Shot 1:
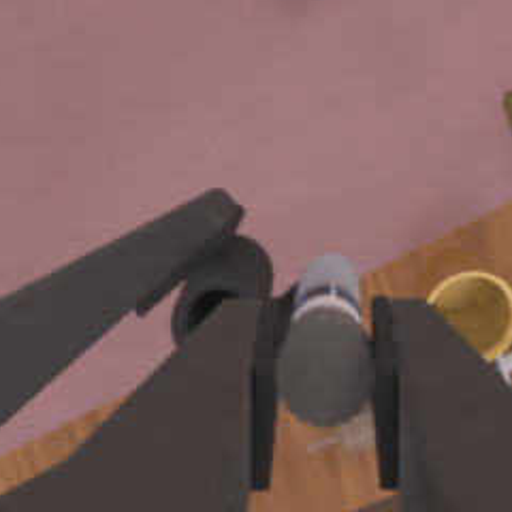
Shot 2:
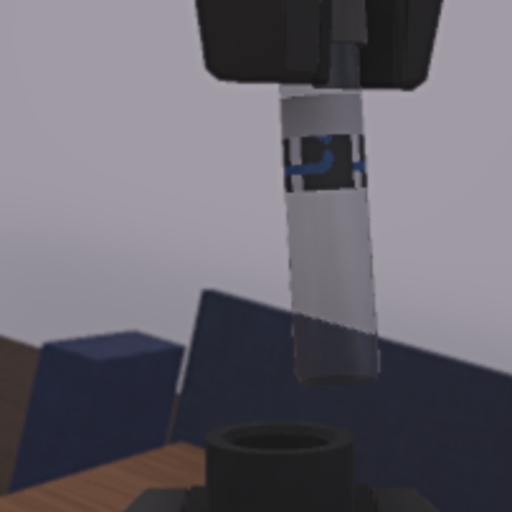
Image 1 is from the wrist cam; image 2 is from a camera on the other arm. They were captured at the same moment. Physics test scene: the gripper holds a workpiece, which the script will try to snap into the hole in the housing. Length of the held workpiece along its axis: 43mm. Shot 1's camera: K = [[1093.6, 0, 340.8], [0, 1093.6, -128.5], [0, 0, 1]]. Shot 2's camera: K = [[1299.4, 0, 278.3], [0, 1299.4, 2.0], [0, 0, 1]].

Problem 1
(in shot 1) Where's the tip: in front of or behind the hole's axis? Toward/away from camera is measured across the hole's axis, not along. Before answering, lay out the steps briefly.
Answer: Shot 1: tip at (329, 284), hole at (217, 323)
Shot 2: tip at (338, 380), hole at (280, 436)
Let g be the gap along the axis, d the offset away from shot 1's camera, and s the offset to the right in shot 1
s ≈ 16.0 mm
In shot 1 it looks -10.0 mm out along the axis: 0.33 g + 0.94 d - 0.12 s = -10.0
In shot 2 it looks 6.0 mm out along the axis: 0.98 g - 0.16 d + 0.13 s = 6.0
Solving: g = 2.5 mm, d = -9.5 mm
So: In front
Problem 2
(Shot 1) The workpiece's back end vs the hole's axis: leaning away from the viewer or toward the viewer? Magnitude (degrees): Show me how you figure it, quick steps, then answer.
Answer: Tip at (329, 284)
30 mm back along its center line: (326, 340)
If it were straight, that would be at (328, 356)
The difference has a component of 16.0 px toward the viewer
At about 8.09 px/mm, that's 16.0 / 8.09 = 2.0 mm
Its back end leans asin(2.0 / 30) = 4° that way, so its tip points away from the viewer
So: 4° toward
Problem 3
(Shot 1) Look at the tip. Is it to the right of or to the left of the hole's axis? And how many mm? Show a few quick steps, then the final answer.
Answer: Tip at (329, 284), hole at (217, 323)
Gap along the axis ≈ 2.5 mm
Pushed straight in, it lands at (329, 279)
Its miss has a component of 102.3 px to the right
Scale that way ≈ 6.4 px/mm
Offset = 102.3 / 6.4 = 16.0 mm
So: 16.0 mm right
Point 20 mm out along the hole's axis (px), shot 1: (202, 373)
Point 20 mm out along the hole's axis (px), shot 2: (279, 231)
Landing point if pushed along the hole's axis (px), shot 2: (338, 402)
